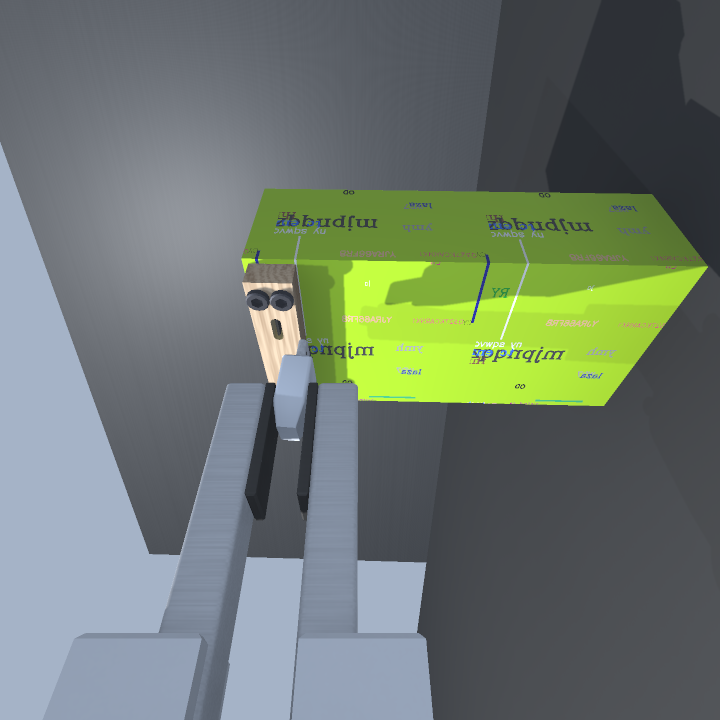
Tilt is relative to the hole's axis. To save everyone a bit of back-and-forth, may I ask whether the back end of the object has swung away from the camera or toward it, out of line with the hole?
Away
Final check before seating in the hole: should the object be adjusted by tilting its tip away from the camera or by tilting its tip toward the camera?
It should be adjusted by tilting its tip 8° away from the camera.
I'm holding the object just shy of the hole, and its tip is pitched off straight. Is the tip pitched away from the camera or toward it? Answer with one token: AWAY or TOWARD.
TOWARD
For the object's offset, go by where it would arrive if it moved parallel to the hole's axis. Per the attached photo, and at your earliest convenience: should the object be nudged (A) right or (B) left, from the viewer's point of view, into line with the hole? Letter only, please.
B
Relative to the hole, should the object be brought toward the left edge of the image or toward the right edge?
It should be brought toward the left edge.
